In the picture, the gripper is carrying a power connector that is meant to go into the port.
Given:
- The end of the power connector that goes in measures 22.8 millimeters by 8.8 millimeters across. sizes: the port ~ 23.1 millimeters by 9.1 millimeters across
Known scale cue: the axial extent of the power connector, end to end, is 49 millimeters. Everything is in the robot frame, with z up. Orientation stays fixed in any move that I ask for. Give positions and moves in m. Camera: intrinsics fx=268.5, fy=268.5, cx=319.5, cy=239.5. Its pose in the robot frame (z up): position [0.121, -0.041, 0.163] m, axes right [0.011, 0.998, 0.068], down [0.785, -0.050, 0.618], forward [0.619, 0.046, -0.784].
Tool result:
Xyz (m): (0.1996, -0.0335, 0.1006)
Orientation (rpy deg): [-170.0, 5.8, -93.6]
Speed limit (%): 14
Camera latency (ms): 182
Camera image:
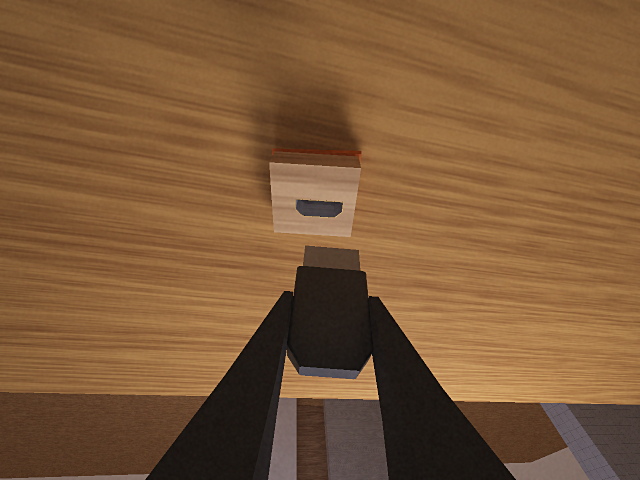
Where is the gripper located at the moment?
(0.1996, -0.0335, 0.1006)
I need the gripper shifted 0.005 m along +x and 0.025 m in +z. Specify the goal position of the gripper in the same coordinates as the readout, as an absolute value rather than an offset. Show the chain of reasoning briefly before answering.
Now at (0.1996, -0.0335, 0.1006)
Move by (0.0050, 0.0000, 0.0250)
x: 0.1996 + 0.0050 = 0.2046
y: -0.0335 + 0.0000 = -0.0335
z: 0.1006 + 0.0250 = 0.1256
Answer: (0.2046, -0.0335, 0.1256)
